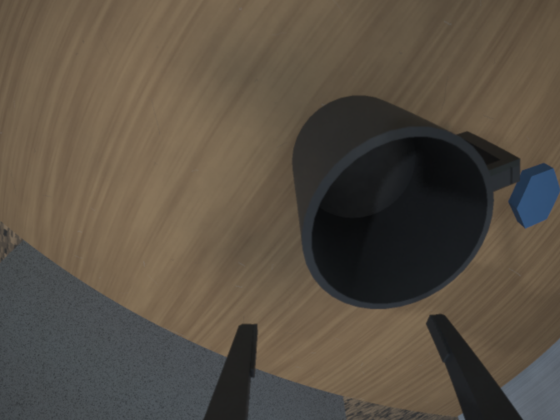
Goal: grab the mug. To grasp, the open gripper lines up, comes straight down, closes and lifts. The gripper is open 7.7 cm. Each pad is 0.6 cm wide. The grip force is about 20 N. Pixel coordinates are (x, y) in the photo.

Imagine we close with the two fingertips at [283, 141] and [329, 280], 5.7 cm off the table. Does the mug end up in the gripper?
No.
